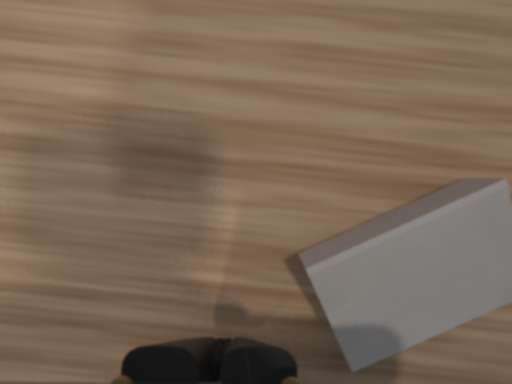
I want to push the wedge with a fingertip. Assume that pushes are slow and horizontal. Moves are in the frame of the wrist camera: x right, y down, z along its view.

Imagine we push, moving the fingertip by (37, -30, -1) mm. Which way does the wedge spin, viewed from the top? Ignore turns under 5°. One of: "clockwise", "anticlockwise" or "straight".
clockwise

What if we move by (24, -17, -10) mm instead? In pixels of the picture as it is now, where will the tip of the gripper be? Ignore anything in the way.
(307, 300)
